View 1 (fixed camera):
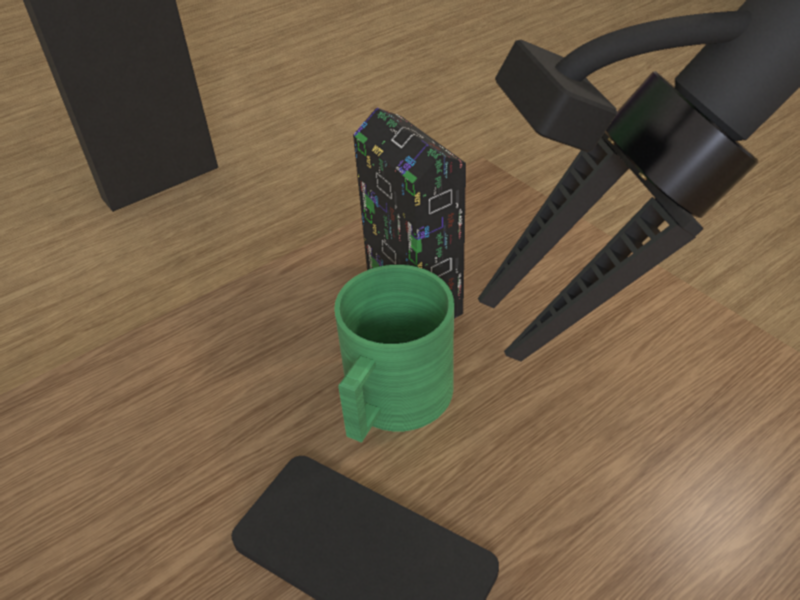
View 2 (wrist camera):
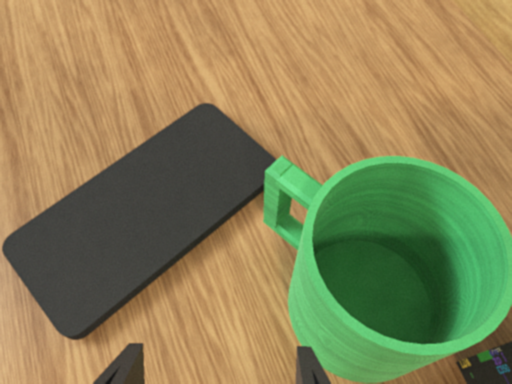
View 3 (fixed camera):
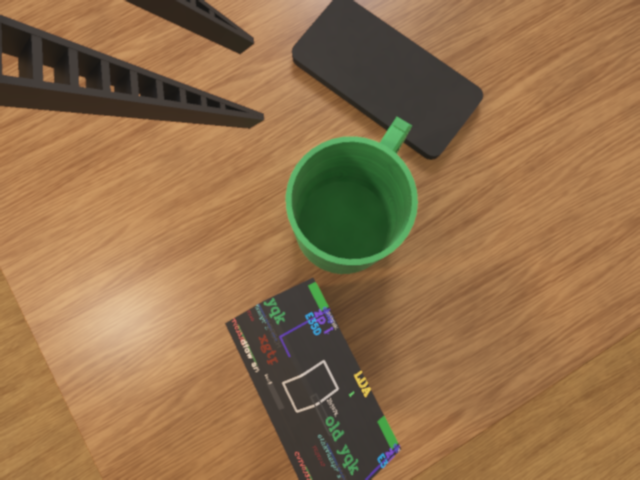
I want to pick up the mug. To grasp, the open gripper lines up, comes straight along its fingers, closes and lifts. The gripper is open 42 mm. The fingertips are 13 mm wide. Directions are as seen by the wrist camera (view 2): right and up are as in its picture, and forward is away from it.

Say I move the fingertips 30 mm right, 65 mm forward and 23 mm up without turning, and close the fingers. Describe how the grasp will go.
It's held firmly, and lifts cleanly.

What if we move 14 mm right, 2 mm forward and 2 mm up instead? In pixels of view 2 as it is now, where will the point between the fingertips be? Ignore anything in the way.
(270, 354)

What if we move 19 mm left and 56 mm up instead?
(151, 164)

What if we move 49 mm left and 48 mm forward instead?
(101, 316)

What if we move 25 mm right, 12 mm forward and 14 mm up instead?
(305, 305)

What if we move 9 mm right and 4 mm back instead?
(254, 371)
